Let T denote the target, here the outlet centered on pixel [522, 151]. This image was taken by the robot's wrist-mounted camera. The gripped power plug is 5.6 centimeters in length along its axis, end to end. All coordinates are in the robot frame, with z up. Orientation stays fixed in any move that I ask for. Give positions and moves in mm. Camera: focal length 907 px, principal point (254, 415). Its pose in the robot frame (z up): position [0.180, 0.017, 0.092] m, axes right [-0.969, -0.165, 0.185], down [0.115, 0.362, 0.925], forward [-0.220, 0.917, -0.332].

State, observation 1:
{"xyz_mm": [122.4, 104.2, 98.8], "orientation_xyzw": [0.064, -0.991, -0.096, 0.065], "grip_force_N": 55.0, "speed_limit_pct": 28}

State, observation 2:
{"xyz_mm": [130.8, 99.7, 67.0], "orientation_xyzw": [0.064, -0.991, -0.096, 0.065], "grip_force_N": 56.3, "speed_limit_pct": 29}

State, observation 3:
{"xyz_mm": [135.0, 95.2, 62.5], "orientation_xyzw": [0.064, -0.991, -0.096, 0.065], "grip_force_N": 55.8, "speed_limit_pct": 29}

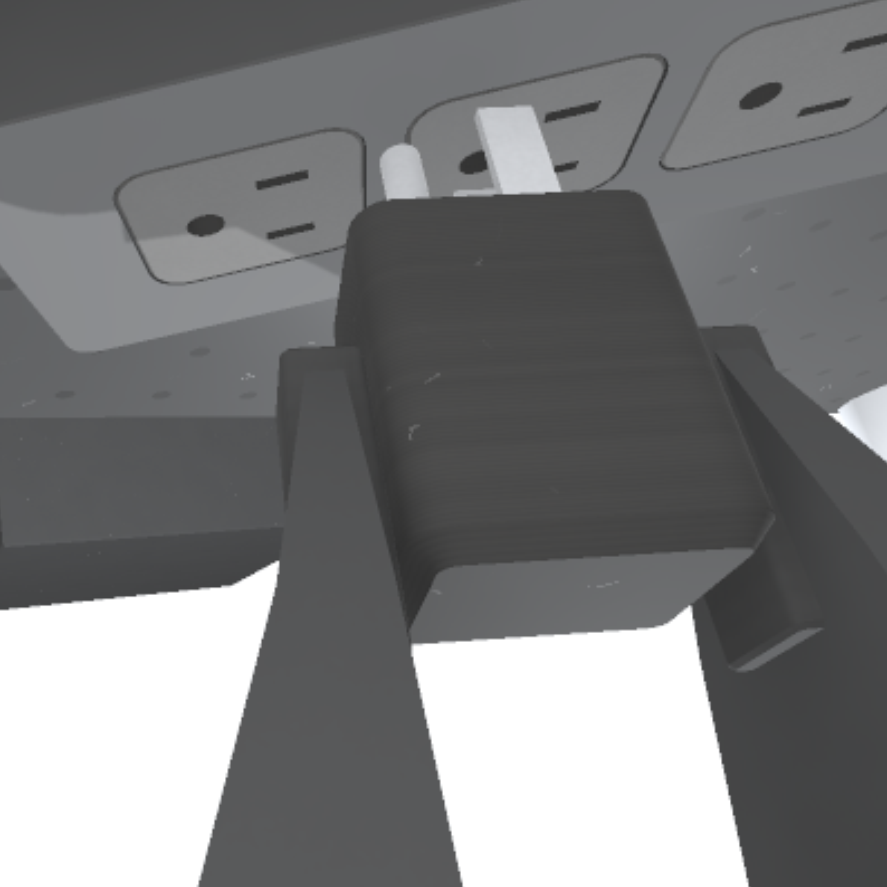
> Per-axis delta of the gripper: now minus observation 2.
[4.2, -4.5, -4.5]

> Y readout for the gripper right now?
95.2

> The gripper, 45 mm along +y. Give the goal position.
[135.0, 140.2, 62.5]
